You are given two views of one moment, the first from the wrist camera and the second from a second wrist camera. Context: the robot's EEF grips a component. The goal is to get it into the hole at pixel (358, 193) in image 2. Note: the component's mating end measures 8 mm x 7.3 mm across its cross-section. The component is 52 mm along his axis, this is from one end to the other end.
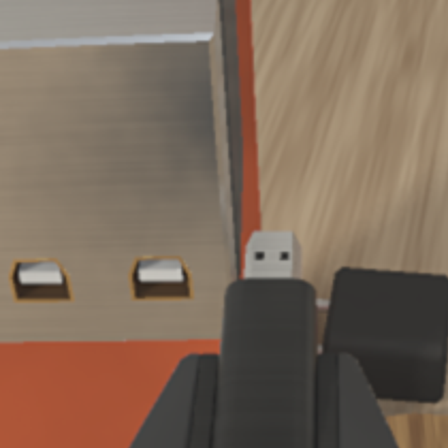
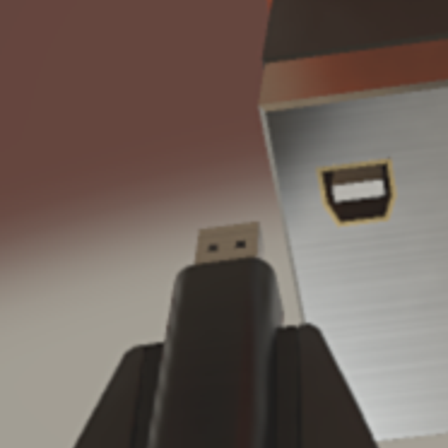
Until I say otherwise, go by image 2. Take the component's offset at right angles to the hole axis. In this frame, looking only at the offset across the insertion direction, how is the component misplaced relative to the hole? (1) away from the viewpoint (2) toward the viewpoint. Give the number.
1
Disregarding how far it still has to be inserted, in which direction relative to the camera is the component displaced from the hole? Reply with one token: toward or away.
away
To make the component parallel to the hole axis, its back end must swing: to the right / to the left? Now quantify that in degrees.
left, 2.0°
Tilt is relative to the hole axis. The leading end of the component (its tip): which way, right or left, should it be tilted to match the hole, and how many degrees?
Right, 2.0°
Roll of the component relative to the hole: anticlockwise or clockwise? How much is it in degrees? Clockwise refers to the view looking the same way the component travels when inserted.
0.0°
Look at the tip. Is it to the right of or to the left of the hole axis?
left
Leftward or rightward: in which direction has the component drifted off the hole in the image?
Leftward
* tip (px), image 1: (274, 248)
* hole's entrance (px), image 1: (160, 278)
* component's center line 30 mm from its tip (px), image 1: (267, 404)
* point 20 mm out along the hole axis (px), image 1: (150, 376)
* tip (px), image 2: (234, 248)
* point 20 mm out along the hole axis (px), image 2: (358, 277)
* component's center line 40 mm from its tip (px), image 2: (215, 440)
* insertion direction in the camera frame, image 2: [0.06, -0.45, 0.89]
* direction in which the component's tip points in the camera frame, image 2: [0.02, -0.44, 0.90]
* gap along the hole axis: 0.3 mm
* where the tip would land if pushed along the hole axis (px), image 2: (234, 246)
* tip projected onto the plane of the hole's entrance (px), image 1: (274, 247)
